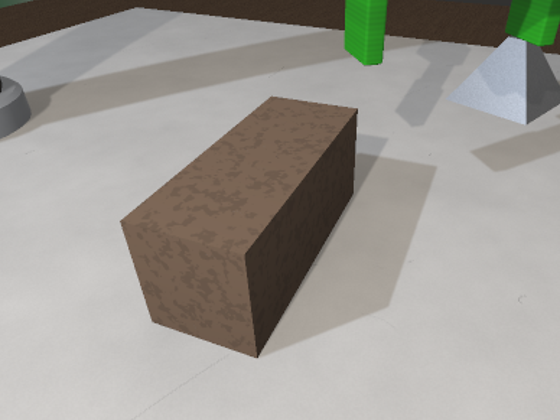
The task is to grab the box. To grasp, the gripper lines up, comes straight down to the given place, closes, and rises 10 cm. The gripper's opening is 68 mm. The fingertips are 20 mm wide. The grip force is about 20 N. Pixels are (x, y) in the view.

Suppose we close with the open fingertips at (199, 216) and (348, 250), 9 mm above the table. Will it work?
Yes.
